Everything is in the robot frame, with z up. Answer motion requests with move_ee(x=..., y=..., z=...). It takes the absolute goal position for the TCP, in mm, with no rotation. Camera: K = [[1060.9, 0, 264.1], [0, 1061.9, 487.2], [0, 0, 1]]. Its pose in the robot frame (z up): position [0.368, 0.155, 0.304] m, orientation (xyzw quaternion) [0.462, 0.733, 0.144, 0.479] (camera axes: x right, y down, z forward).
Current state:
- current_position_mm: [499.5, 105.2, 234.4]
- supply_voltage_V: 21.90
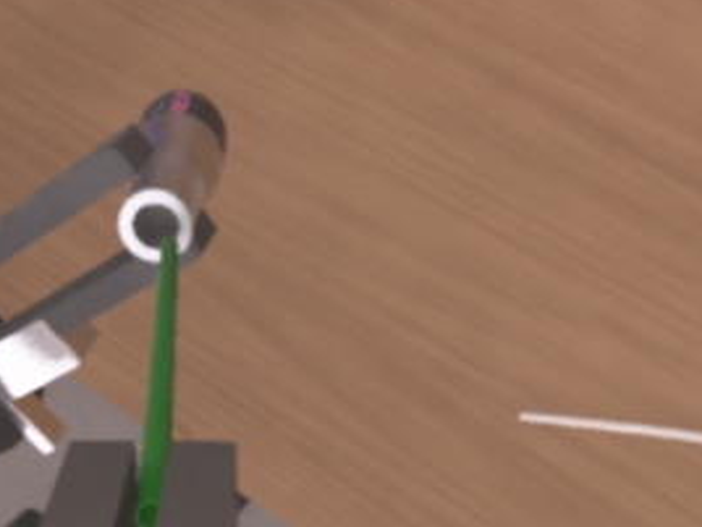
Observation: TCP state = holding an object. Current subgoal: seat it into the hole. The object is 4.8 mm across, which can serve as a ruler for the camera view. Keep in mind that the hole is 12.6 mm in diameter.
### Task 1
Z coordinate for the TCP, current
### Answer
234.4 mm

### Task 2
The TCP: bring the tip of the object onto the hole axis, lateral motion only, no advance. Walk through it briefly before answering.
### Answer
Now at [499.5, 105.2, 234.4]
Move by [-3.5, -4.4, 0.9]
x: 499.5 - 3.5 = 496.0
y: 105.2 - 4.4 = 100.8
z: 234.4 + 0.9 = 235.3
So: move_ee(x=496.0, y=100.8, z=235.3)
